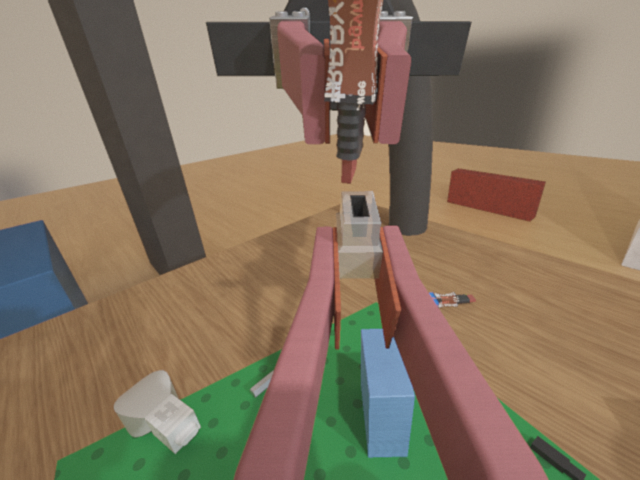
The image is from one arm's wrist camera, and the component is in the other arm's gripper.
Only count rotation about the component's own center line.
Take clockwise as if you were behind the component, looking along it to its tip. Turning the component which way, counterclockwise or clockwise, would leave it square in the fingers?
counterclockwise
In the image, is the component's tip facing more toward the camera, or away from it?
away
